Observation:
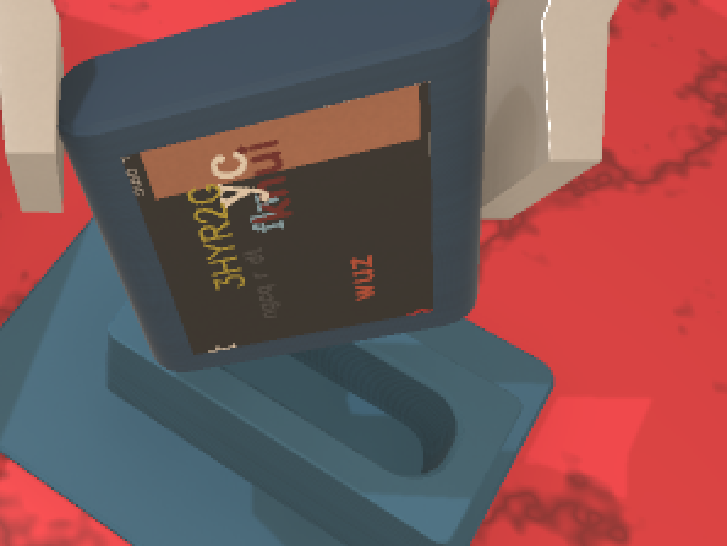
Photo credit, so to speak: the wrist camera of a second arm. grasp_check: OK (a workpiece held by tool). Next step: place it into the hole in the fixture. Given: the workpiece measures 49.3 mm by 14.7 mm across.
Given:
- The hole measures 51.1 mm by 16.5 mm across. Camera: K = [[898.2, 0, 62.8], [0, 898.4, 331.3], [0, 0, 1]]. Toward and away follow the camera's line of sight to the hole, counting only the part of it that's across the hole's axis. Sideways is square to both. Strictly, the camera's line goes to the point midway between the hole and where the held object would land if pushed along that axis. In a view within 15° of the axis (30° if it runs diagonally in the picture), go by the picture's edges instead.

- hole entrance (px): [309, 365]
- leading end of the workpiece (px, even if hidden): [305, 315]
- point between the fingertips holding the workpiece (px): [279, 189]
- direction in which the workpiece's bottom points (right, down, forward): [0.32, 0.59, 0.74]
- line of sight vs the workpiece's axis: 38 deg
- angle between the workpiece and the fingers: 63 deg
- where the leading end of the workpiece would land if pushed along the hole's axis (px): [288, 351]
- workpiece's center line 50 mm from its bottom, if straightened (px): [406, 100]
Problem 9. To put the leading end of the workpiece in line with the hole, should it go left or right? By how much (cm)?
right, 0.41 cm
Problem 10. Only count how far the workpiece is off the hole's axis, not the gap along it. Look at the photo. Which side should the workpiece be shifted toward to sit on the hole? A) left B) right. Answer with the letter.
B
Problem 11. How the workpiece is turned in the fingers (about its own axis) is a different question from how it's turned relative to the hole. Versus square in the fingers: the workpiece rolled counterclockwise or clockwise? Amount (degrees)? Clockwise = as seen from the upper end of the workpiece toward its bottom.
counterclockwise, 2 deg
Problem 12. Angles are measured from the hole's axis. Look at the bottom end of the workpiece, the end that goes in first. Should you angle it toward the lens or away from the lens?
away
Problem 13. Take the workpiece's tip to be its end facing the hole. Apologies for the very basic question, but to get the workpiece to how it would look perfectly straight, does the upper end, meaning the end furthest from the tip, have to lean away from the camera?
No
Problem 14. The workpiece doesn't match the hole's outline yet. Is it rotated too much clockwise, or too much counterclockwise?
It's rotated too much counterclockwise.
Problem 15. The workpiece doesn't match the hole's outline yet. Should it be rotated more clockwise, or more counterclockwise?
It should be rotated more clockwise.
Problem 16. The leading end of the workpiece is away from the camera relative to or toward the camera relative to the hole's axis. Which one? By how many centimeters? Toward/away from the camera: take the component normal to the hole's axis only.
away, 0.06 cm
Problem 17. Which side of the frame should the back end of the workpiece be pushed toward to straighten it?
Right
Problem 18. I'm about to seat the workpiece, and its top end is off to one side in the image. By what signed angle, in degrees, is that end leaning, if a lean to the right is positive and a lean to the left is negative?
-21°
